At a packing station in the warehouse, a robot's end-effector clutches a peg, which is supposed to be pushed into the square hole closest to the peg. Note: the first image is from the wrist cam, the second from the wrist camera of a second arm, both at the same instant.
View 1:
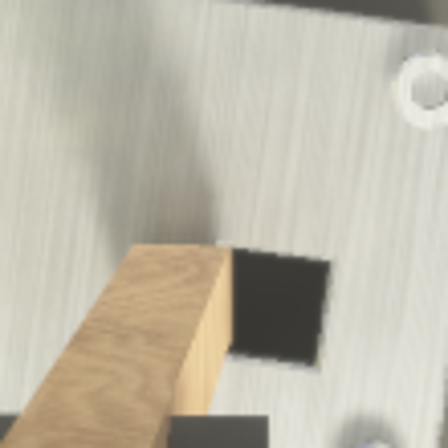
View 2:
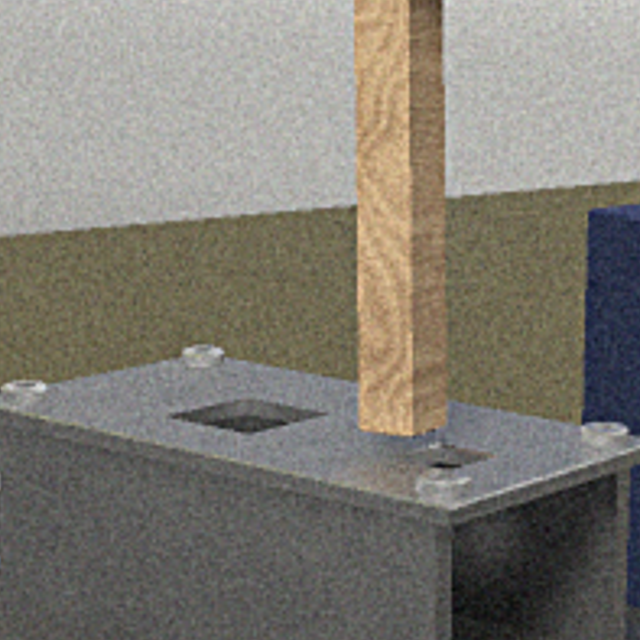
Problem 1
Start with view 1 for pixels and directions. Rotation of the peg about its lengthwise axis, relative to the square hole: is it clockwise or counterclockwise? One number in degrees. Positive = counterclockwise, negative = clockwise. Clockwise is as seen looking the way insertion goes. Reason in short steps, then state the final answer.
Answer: Across its tip, its midline runs from (134, 291) to (230, 292)
Matched to the square hole, that would run from (134, 285) to (229, 299)
So it's rolled about 8° counterclockwise
=> 8

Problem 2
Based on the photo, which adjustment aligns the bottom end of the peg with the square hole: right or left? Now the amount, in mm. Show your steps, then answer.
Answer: Tip at (182, 292), square hole at (269, 307)
Gap along the axis ≈ 2.4 mm
Pushed straight in, it lands at (183, 287)
Its miss has a component of 86.1 px left
Scale that way ≈ 11.17 px/mm
Offset = 86.1 / 11.17 = 7.7 mm
=> right, 7.7 mm

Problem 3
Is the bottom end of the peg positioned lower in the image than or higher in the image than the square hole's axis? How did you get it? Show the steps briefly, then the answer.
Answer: Tip at (182, 292), square hole at (269, 307)
Gap along the axis ≈ 2.4 mm
Pushed straight in, it lands at (183, 287)
Its miss has a component of 19.4 px toward the top of the picture
Scale that way ≈ 11.06 px/mm
Offset = 19.4 / 11.06 = 1.8 mm
=> higher

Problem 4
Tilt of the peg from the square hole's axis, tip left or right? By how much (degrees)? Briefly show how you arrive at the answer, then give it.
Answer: Tip at (182, 292)
50 mm back along its center line: (123, 418)
If it were straight, that would be at (144, 420)
The difference has a component of 21.3 px left
At about 14.88 px/mm, that's 21.3 / 14.88 = 1.4 mm
Its rear end leans asin(1.4 / 50) = 2° that way, so its tip points right
=> right, 2°
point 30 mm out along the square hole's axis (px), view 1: (264, 377)
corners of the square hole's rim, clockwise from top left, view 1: (223, 246), (330, 261), (316, 368), (208, 353)
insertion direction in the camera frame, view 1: [0.03, -0.08, 1.00]
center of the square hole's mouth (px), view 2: (444, 456)
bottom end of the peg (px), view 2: (403, 429)
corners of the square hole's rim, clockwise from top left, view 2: (393, 457), (439, 444), (495, 455), (449, 469)
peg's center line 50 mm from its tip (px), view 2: (399, 64)
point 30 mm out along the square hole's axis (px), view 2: (448, 237)
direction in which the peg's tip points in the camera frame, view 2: [-0.02, 0.99, 0.16]
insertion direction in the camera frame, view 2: [-0.04, 0.98, 0.17]
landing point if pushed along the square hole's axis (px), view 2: (403, 446)

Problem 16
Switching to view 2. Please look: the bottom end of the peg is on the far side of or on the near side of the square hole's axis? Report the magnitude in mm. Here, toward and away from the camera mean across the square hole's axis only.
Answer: far side, 5.6 mm

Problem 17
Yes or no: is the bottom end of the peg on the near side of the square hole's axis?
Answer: no
